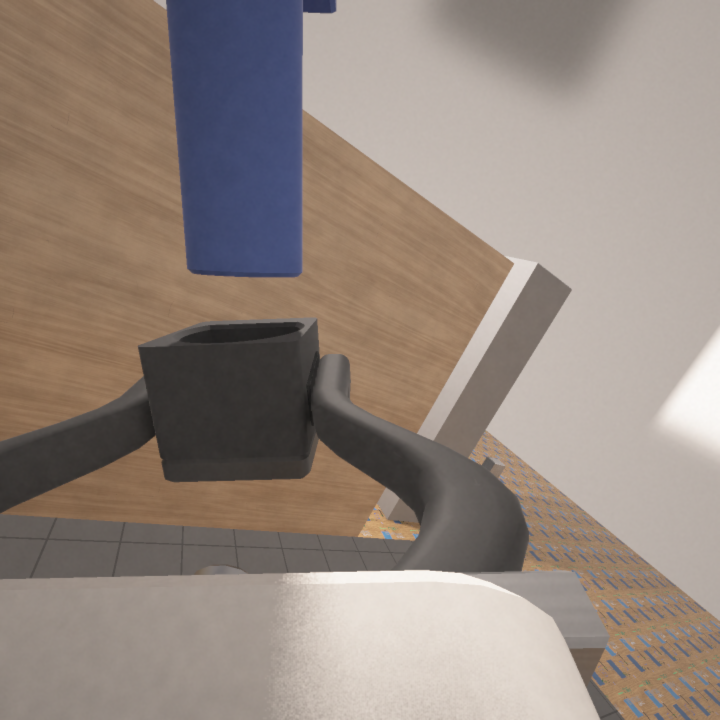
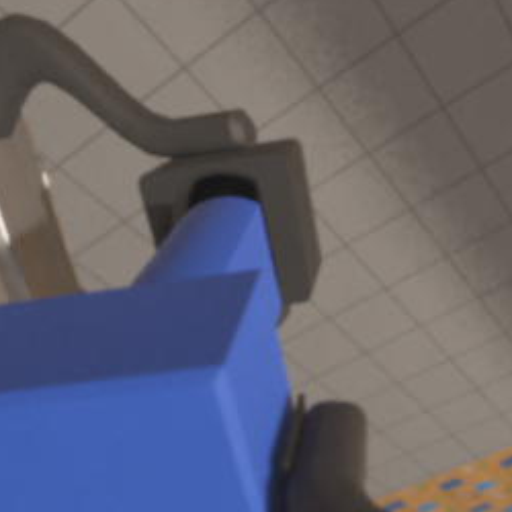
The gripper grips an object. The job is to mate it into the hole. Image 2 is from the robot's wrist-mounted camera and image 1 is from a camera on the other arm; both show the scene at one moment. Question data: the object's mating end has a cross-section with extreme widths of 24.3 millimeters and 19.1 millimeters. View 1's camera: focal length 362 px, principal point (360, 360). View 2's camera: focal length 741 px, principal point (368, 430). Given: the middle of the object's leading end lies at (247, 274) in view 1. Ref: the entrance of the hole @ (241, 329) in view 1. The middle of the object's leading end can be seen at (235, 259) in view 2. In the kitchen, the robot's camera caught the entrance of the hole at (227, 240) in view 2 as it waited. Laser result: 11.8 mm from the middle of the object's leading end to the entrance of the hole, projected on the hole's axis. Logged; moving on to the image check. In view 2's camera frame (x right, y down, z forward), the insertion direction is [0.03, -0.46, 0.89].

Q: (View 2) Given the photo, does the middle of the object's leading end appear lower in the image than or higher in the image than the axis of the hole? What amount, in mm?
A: lower, 1.0 mm
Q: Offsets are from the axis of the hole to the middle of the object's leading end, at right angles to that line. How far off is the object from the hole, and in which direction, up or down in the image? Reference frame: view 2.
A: 1.0 mm down
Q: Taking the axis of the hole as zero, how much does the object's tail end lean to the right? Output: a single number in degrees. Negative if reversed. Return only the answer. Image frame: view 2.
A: 1
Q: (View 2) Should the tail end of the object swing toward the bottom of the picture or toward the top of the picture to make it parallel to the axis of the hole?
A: up
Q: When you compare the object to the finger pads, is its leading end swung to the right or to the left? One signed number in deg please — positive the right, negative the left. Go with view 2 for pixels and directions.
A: -1
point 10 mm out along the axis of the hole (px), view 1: (236, 283)
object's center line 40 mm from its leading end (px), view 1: (239, 64)
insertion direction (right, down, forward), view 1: [0.04, 0.96, 0.26]
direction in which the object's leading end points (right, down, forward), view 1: [-0.04, 0.96, 0.26]
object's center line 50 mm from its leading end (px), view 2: (174, 384)
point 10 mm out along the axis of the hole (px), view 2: (217, 252)
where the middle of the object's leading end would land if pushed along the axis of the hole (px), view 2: (246, 245)
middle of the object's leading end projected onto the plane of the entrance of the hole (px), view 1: (253, 326)
